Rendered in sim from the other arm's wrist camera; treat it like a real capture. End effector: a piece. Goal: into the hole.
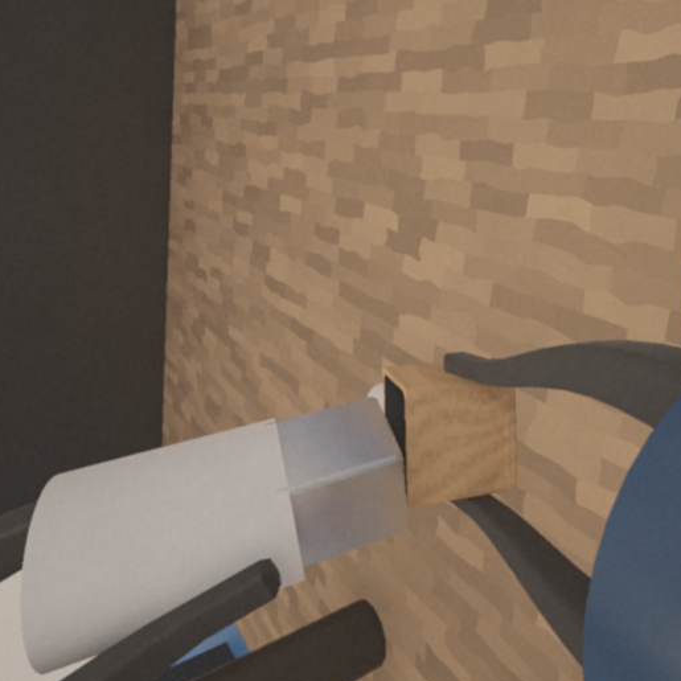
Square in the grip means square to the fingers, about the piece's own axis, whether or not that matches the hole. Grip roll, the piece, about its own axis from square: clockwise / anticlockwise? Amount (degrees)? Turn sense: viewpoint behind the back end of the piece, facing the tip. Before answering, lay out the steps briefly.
Across its tip, its midline runs from [388, 424] to [394, 494]
Square in the fingers, that would run from [387, 421] to [395, 497]
So it's rolled about 6° clockwise
So: 6° clockwise
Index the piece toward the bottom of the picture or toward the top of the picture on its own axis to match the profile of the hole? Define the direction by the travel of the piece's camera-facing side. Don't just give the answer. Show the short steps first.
Across its tip, its midline runs from [388, 424] to [394, 494]
Matched to the hole, that would run from [383, 415] to [399, 505]
So it's rolled about 23° toward the bottom of the picture
So: up
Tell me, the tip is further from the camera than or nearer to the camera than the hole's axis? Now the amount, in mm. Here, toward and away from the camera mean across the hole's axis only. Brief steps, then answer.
Tip at [391, 460], hole at [394, 431]
Gap along the axis ≈ 3.7 mm
Pushed straight in, it lands at [403, 458]
Its miss has a component of 6.7 px nearer to the camera
Scale that way ≈ 0.66 px/mm
Offset = 6.7 / 0.66 = 10.2 mm
So: 10.2 mm nearer
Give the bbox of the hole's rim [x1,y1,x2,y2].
[383, 372, 407, 501]
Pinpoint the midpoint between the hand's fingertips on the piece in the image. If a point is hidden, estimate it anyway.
[265, 493]
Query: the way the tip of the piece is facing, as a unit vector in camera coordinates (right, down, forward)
[0.92, -0.17, 0.36]
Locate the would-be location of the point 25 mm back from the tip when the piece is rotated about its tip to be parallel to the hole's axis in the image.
[302, 473]
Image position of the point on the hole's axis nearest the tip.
[383, 433]
